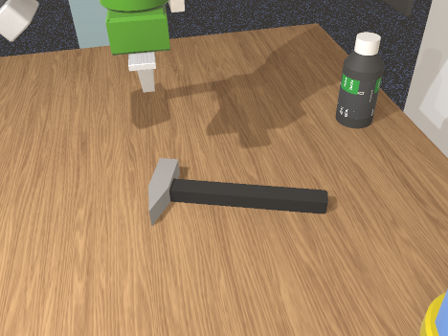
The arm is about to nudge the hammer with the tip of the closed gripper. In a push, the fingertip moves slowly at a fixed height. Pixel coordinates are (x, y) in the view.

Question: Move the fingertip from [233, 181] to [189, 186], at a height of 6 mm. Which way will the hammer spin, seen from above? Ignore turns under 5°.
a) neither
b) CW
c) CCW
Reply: b
